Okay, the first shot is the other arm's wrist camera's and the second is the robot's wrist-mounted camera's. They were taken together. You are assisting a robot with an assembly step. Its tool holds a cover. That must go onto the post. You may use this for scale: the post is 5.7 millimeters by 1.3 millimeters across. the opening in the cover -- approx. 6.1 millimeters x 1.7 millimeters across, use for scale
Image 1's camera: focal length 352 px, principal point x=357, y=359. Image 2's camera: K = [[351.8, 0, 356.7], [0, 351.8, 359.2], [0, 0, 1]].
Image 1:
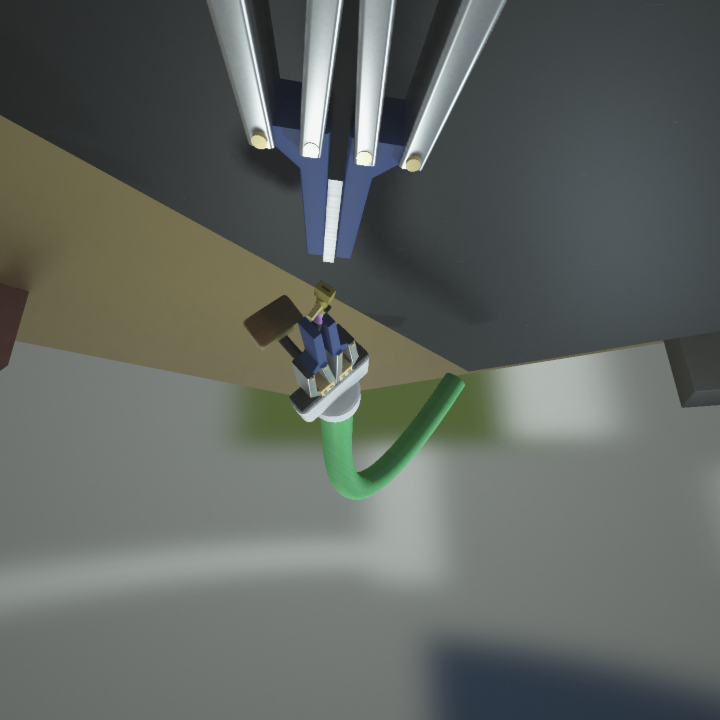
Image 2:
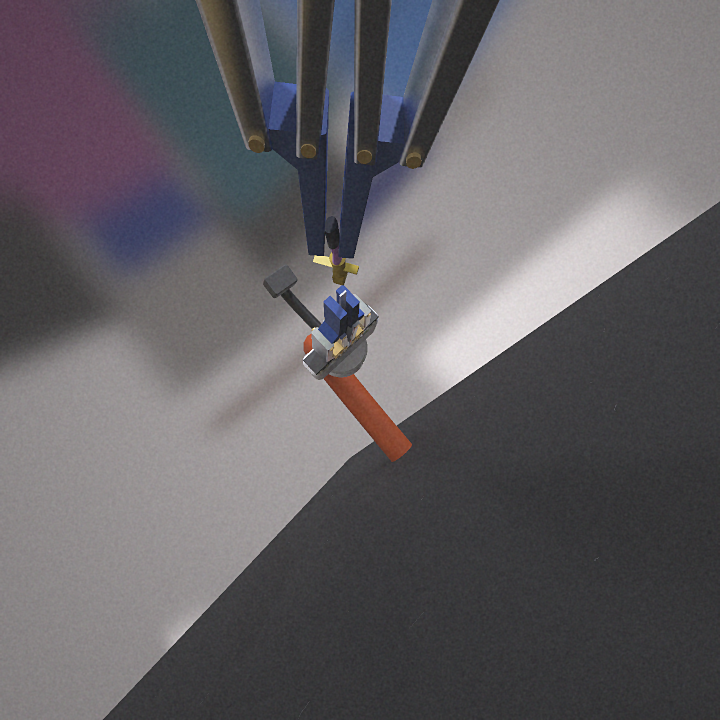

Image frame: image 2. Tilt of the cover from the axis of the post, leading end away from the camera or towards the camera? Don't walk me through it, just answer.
away

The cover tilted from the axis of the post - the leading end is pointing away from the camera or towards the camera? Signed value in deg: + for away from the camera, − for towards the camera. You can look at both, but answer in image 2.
3

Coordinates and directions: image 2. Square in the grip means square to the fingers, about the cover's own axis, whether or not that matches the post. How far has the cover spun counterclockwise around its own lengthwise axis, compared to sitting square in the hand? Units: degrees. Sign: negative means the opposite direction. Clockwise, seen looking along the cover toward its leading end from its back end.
-14

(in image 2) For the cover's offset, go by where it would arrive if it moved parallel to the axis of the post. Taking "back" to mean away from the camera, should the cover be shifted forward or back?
forward

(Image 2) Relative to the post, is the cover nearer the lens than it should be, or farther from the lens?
Farther

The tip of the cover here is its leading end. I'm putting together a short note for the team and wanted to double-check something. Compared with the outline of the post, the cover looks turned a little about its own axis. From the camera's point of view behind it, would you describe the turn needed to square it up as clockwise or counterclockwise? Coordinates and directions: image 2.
Clockwise

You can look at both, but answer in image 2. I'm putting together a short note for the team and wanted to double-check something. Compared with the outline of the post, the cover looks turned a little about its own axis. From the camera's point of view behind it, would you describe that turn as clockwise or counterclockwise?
Counterclockwise
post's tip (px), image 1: x=328, y=261
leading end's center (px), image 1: x=325, y=288
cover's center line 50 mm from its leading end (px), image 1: x=317, y=321
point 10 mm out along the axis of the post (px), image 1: x=327, y=270
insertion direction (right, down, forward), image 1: [0.13, -0.28, -0.95]
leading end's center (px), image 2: x=341, y=276
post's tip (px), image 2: x=342, y=293
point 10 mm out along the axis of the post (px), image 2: x=343, y=288
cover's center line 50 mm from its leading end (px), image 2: x=333, y=238
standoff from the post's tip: 27 mm
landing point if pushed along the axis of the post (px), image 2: x=341, y=291
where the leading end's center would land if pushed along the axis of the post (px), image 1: x=328, y=263
